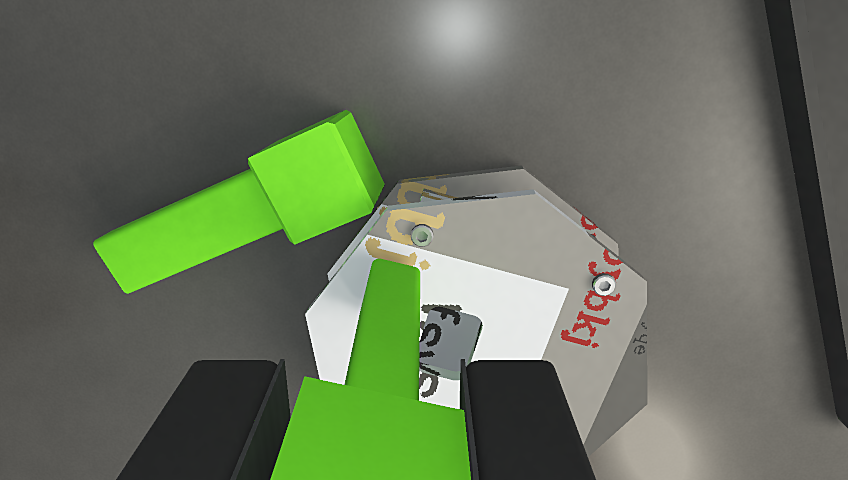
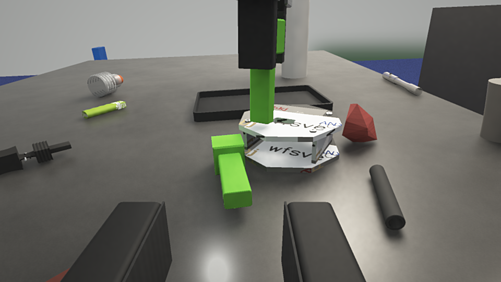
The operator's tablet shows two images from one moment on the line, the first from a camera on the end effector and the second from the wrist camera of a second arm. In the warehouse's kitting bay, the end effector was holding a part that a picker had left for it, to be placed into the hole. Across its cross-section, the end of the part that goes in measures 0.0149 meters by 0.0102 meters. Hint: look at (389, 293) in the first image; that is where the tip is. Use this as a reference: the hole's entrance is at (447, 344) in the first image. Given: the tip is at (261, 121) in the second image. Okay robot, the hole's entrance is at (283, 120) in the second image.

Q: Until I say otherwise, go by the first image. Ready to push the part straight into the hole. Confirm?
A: Not yet. Swing the part's tail end 3 deg to the left, pivoting on its tip. Move the part 14 mm to the right and 12 mm away from the viewer. Then slide it straight in.
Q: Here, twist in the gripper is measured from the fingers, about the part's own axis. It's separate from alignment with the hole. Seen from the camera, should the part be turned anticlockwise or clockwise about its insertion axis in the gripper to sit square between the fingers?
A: Anticlockwise
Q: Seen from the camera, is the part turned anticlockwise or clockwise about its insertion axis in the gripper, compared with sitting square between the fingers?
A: Clockwise
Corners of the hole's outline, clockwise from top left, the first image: (430, 303), (485, 318), (463, 383), (411, 369)
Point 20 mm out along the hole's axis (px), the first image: (445, 399)
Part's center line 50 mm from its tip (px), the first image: (367, 474)
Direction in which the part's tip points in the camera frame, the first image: [0.00, -0.37, 0.93]
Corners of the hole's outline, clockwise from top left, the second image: (269, 121), (276, 116), (296, 119), (290, 125)
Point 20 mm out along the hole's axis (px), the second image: (283, 94)
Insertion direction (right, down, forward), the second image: [0.04, 0.92, 0.40]
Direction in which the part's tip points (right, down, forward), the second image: [-0.01, 0.94, 0.35]
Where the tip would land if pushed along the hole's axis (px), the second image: (261, 125)
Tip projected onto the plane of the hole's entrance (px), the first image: (391, 287)
